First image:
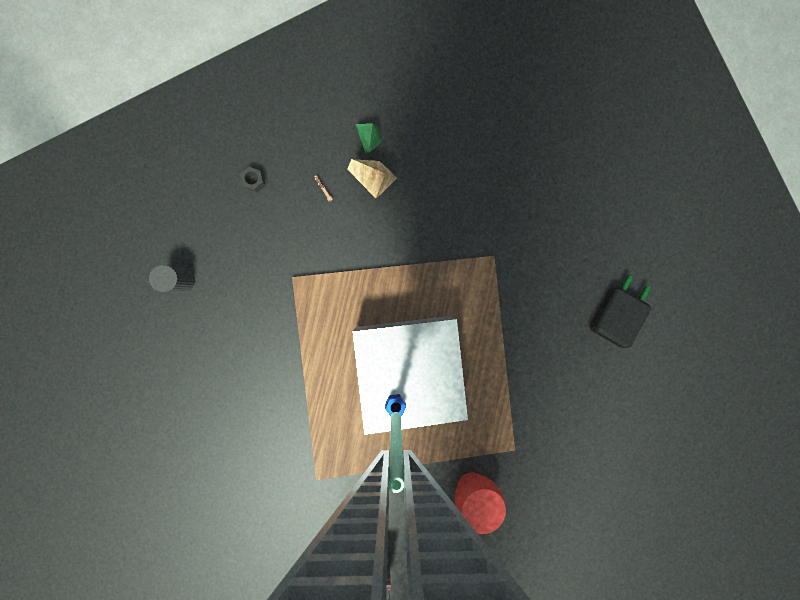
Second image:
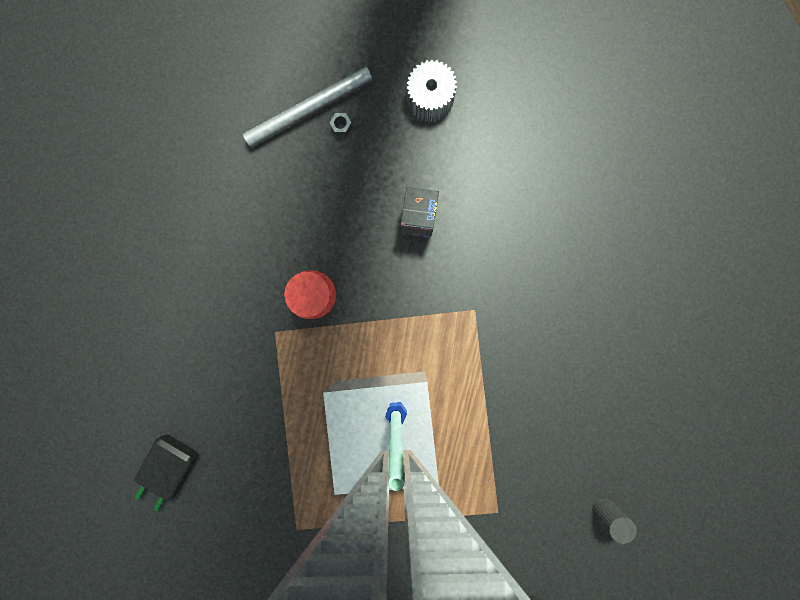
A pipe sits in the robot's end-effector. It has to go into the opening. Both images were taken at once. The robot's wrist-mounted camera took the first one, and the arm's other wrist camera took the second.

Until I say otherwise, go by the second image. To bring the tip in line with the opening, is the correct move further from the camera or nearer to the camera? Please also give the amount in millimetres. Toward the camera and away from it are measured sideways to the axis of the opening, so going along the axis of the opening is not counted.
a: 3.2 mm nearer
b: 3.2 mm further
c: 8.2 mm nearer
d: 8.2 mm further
b
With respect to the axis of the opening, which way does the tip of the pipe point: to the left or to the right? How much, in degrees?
left, 3°
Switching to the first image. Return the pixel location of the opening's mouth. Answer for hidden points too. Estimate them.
(395, 407)
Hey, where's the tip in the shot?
(395, 416)
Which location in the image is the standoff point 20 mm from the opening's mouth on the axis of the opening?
(397, 418)
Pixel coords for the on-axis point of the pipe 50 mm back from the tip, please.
(396, 450)
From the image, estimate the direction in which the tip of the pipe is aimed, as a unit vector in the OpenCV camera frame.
[-0.02, 0.00, 1.00]
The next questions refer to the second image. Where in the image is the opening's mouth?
(395, 415)
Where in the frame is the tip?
(395, 415)
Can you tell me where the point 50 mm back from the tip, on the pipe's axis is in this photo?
(396, 449)
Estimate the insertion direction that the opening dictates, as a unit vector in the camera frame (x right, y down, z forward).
[0.04, 0.00, 1.00]
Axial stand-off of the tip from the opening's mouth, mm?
9.1 mm
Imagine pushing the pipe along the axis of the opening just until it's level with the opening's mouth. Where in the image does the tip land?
(396, 411)
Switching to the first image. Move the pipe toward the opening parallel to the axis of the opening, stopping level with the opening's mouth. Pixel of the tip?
(395, 412)
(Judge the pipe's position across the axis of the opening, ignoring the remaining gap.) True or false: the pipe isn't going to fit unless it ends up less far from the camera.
True
